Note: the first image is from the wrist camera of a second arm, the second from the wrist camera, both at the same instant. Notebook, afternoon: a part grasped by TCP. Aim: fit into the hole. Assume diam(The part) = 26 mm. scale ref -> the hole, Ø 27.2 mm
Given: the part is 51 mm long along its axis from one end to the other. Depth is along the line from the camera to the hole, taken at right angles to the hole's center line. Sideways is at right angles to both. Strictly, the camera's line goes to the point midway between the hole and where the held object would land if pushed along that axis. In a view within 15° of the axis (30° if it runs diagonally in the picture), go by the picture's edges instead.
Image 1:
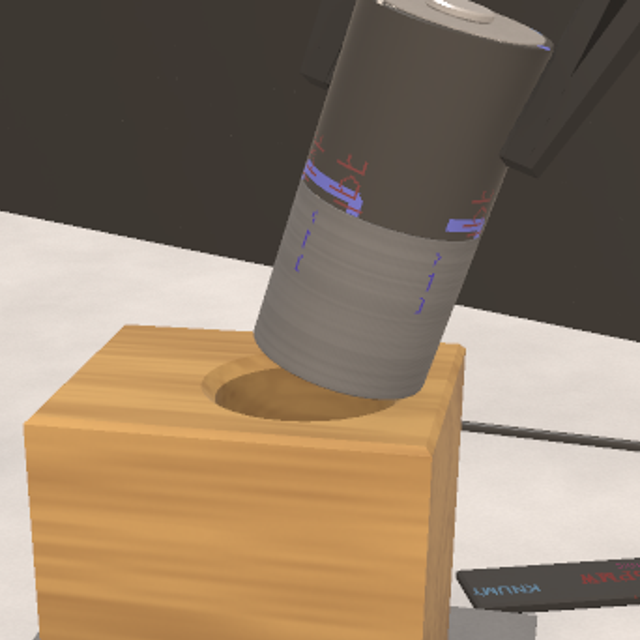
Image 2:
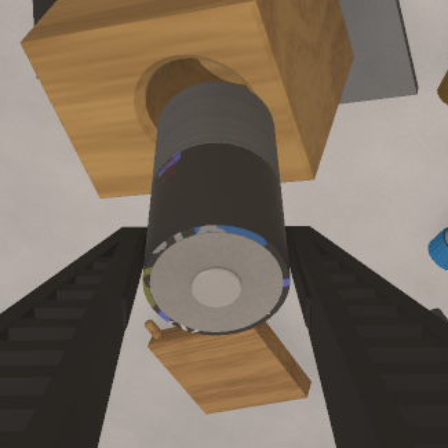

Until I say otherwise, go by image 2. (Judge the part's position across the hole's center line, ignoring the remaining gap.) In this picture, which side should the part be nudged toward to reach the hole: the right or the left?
It should be nudged toward the left.
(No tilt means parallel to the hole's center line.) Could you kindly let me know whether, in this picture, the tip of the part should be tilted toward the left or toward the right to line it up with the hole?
The tip should be tilted toward the right.
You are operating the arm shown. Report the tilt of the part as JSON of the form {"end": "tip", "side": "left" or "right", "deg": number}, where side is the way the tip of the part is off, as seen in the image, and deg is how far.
{"end": "tip", "side": "left", "deg": 13.3}
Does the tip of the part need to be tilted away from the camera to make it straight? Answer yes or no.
no
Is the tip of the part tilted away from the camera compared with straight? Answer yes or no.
yes
